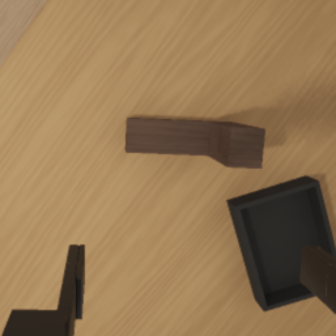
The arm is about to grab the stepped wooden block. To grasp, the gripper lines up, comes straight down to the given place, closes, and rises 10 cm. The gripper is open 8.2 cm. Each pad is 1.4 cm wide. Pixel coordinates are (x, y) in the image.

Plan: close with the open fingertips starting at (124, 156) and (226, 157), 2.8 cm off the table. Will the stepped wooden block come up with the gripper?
No.
